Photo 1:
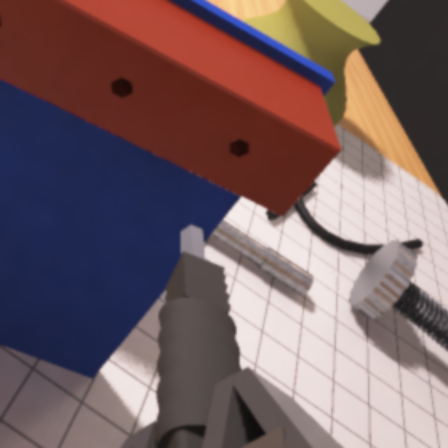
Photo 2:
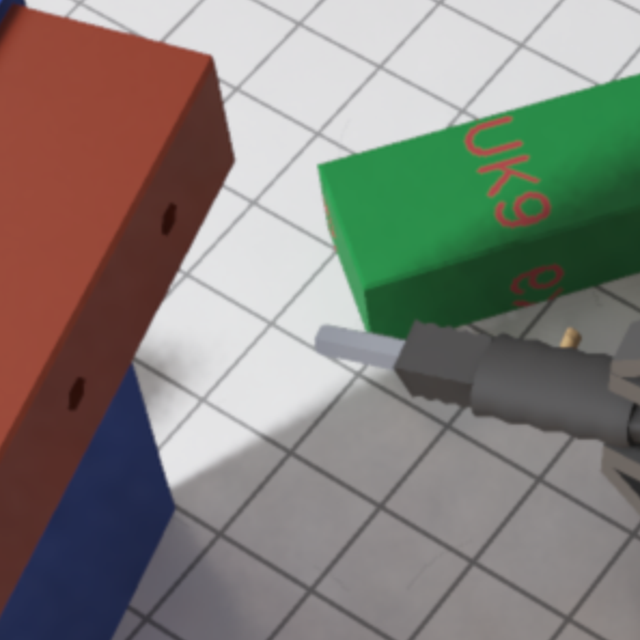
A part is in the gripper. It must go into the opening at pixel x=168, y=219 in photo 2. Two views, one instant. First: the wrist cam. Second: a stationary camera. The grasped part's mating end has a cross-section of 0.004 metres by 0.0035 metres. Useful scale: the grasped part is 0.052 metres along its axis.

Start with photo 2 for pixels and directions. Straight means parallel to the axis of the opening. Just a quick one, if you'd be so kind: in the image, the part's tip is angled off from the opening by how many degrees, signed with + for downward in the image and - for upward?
+3°

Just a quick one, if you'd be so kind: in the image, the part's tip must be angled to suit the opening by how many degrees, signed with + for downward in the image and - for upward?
-3°

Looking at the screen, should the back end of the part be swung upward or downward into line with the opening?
downward

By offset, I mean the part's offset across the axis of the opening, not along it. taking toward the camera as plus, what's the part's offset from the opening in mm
-2.4 mm

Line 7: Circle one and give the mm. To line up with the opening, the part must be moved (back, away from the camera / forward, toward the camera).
Forward, toward the camera, 2.4 mm

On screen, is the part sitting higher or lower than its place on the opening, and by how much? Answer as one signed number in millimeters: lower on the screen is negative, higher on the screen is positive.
-8.5 mm

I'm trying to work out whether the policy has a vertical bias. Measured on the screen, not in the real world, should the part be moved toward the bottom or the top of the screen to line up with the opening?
Top

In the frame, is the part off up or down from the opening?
down

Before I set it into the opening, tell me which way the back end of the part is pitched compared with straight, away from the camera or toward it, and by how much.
Toward the camera by 14°
